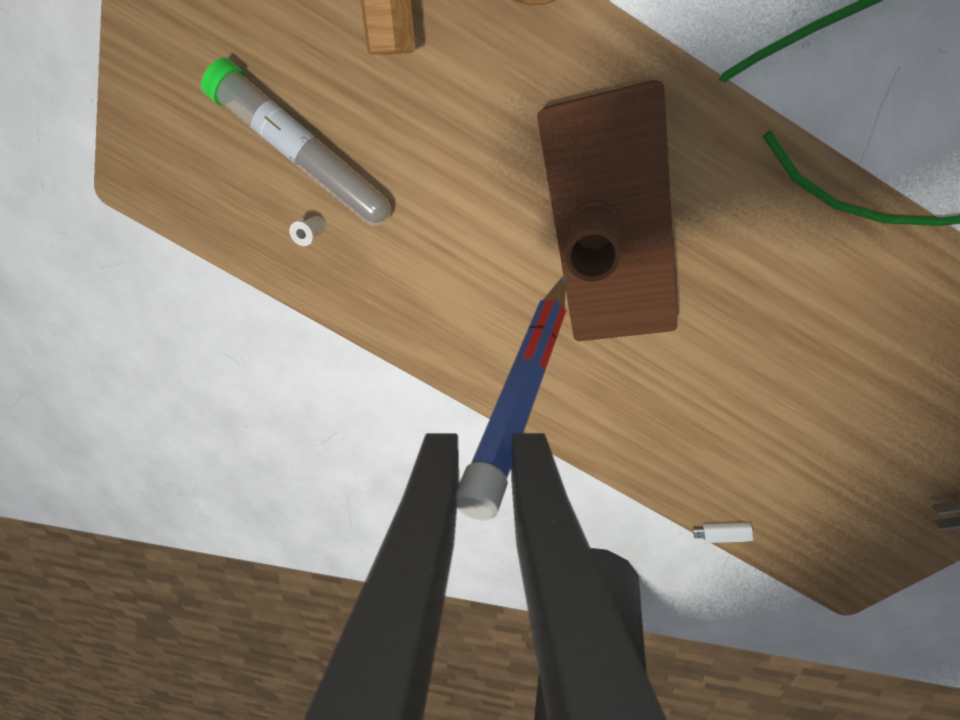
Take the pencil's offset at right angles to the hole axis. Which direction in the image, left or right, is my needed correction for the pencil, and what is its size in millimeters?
Right, 9.6 mm
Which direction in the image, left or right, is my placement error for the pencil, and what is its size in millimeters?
Left, 9.6 mm
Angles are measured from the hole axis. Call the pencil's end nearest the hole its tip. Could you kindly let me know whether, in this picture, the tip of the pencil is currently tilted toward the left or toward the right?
The tip is tilted toward the right.
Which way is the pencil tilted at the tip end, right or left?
Right
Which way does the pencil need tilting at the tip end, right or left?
Left
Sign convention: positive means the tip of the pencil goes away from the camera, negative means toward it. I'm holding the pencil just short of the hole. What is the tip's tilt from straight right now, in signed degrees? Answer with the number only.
-12
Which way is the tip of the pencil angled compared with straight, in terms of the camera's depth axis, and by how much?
Toward the camera, 12°
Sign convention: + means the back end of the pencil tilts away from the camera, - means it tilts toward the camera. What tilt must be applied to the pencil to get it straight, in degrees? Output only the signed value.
-12
